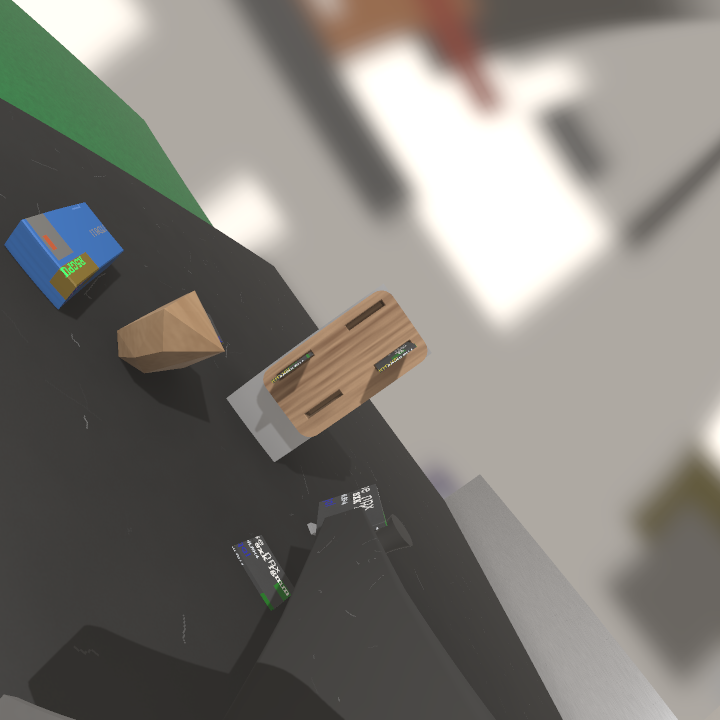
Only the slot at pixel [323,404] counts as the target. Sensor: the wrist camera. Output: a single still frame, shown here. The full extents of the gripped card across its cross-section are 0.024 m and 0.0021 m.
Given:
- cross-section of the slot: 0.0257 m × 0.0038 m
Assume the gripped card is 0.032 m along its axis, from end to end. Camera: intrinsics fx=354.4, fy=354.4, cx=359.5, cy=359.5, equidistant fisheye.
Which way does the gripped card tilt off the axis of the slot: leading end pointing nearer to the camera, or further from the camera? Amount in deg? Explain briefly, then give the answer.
If it were straight, the gripped card would be seen about 27° from end-on
It's seen about 25° from end-on
Its tail end leans 27 - 25 = 2° nearer to the camera, so its leading end points further from the camera
Final answer: further, 2°
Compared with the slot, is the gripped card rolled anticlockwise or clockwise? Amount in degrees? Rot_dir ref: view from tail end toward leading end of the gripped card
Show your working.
Across its leading end, its midline runs from [320, 504] to [376, 485]
Matched to the slot, that would run from [324, 510] to [372, 479]
So it's rolled about 16° clockwise
Final answer: clockwise, 16°
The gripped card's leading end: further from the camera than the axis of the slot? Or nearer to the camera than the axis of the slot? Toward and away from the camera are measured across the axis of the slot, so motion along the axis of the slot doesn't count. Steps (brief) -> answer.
Leading end at [348, 495], slot at [323, 404]
Gap along the axis ≈ 75.4 mm
Pushed straight in, it lands at [349, 438]
Its miss has a component of 29.3 px further from the camera
Scale that way ≈ 1.6 px/mm
Offset = 29.3 / 1.6 = 18.3 mm
Final answer: further
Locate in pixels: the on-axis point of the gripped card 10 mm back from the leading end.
[348, 506]
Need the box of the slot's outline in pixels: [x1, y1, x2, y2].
[304, 389, 342, 419]
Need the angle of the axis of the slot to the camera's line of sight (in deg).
13°
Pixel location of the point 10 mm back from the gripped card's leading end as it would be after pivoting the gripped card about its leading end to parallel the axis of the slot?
[347, 506]
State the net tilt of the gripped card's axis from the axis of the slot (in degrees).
3°
